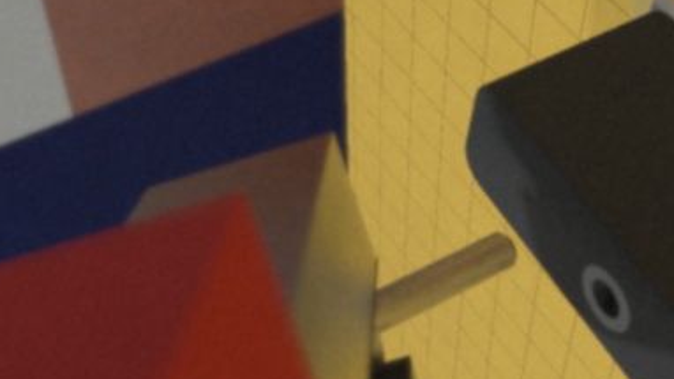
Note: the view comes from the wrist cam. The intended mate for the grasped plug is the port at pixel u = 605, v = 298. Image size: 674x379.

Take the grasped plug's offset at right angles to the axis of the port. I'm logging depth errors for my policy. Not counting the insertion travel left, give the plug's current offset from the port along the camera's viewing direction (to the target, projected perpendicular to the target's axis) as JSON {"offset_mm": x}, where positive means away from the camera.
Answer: {"offset_mm": -4}

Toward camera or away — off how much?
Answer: 4 mm toward the camera.

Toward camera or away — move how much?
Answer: 4 mm away from the camera.

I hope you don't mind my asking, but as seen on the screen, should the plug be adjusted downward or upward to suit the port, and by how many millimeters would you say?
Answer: Downward, 9 mm
